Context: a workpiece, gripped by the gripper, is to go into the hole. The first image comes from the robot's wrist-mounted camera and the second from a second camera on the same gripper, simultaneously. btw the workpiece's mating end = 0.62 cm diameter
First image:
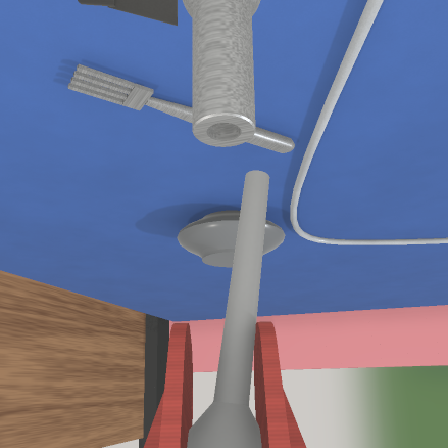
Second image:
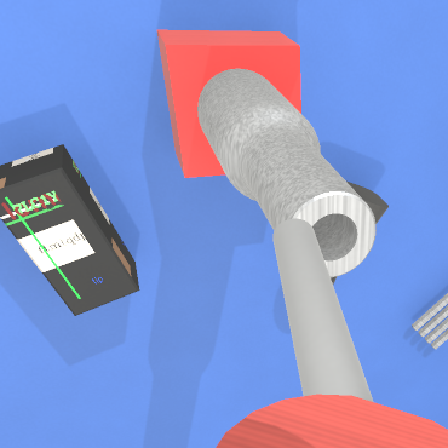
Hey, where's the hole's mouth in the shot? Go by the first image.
(224, 132)

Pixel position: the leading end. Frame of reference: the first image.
(257, 176)

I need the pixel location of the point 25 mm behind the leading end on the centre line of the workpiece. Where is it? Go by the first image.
(243, 294)

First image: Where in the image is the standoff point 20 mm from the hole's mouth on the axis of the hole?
(225, 210)

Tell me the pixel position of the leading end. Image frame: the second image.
(294, 236)

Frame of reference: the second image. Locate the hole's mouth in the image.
(333, 237)

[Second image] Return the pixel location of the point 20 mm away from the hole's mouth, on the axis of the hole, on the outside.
(381, 302)

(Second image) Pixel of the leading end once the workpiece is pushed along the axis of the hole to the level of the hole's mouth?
(258, 180)

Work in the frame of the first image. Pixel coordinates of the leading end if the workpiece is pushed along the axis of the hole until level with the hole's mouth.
(254, 97)

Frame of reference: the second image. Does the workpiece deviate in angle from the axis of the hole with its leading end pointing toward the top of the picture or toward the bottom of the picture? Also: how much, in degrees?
5.4 degrees up

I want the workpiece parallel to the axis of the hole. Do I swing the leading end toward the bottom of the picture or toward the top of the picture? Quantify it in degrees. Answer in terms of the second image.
5.4 degrees down

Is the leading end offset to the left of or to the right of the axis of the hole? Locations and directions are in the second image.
left

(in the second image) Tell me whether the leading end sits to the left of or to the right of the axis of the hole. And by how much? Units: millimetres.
10.3 mm left

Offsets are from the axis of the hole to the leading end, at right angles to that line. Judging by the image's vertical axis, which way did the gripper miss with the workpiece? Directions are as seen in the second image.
Up

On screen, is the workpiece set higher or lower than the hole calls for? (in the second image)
higher

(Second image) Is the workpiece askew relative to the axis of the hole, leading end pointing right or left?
right

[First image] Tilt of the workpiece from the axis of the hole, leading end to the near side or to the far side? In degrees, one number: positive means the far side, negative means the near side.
5.6
